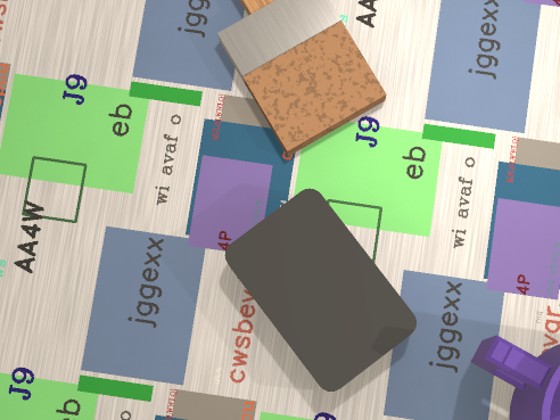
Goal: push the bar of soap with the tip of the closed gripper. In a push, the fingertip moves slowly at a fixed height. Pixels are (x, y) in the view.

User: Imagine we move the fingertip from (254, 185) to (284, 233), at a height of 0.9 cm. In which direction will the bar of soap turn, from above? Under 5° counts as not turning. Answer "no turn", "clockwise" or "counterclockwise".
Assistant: no turn
